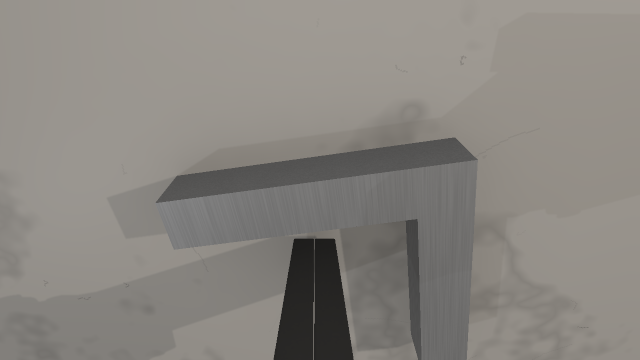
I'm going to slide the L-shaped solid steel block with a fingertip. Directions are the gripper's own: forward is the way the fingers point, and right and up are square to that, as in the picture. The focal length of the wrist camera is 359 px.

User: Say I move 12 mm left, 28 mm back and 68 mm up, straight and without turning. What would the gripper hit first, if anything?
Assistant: The L-shaped solid steel block

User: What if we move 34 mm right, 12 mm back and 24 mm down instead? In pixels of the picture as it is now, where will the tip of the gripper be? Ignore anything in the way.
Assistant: (418, 346)

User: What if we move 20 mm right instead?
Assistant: (375, 263)

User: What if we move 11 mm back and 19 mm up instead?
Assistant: (314, 235)
